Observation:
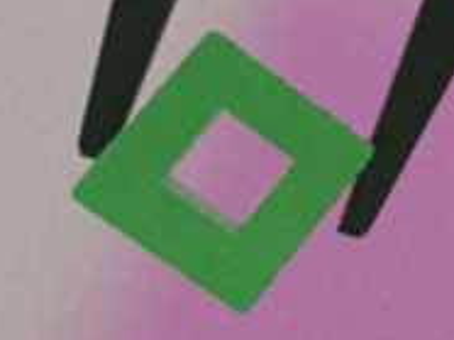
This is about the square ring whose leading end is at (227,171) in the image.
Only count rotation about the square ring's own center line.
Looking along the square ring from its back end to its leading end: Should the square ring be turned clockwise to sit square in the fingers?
yes
